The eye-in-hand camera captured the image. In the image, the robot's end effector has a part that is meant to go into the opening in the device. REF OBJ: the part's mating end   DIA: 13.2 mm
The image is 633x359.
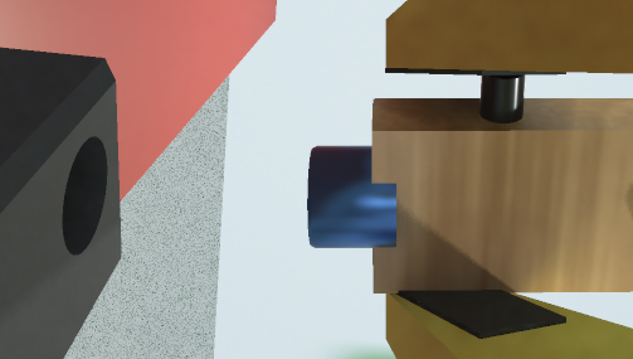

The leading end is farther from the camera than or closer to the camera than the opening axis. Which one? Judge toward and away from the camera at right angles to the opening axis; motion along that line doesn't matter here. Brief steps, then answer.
Leading end at (311, 196), opening at (86, 195)
Gap along the axis ≈ 25.1 mm
Pushed straight in, it lands at (118, 177)
Its miss has a component of 29.3 px farther from the camera
Scale that way ≈ 2.63 px/mm
Offset = 29.3 / 2.63 = 11.1 mm
Final answer: Farther

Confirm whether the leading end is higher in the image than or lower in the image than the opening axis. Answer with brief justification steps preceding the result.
Leading end at (311, 196), opening at (86, 195)
Gap along the axis ≈ 25.1 mm
Pushed straight in, it lands at (118, 177)
Its miss has a component of 20.7 px up in the image
Scale that way ≈ 8.3 px/mm
Offset = 20.7 / 8.3 = 2.5 mm
Final answer: Higher

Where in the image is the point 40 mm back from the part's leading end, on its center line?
(616, 195)

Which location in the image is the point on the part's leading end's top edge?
(312, 148)

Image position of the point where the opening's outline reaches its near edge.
(64, 193)

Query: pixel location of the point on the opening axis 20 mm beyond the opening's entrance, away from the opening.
(258, 212)

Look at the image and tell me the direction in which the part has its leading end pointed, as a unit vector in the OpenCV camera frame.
[-1.00, 0.00, -0.03]

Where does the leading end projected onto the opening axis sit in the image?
(302, 216)

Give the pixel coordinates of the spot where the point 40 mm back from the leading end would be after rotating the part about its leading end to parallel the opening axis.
(615, 226)
